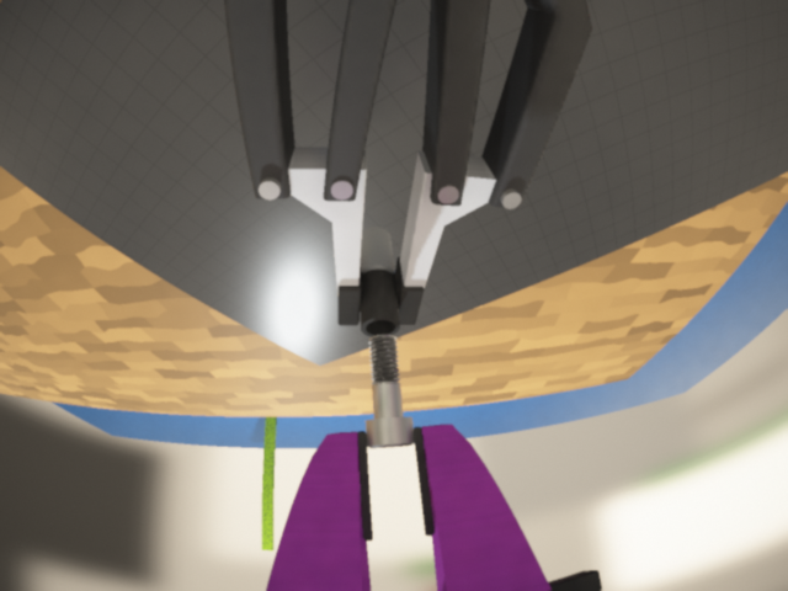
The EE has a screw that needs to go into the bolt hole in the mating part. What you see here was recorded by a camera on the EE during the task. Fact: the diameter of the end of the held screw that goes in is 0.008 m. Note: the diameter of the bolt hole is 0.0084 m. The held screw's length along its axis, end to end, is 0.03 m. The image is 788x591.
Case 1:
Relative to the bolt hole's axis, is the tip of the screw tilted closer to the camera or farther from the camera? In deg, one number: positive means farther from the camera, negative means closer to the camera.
-13

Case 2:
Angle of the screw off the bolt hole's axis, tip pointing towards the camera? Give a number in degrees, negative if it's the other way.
13
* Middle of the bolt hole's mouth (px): [380, 328]
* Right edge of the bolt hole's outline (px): [395, 326]
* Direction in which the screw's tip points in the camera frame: [-0.08, -0.92, 0.39]
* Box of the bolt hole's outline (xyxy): [365, 320, 395, 335]
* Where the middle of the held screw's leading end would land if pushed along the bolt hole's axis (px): [382, 330]

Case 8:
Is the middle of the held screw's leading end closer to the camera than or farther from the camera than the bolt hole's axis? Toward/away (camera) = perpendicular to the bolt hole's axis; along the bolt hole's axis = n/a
Farther

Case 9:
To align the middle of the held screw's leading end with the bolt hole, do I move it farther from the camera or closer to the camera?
Closer
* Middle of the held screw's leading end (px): [382, 338]
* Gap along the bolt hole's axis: 2.5 mm

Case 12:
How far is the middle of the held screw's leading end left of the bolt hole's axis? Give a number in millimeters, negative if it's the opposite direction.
-0.4
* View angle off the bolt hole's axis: 59 degrees
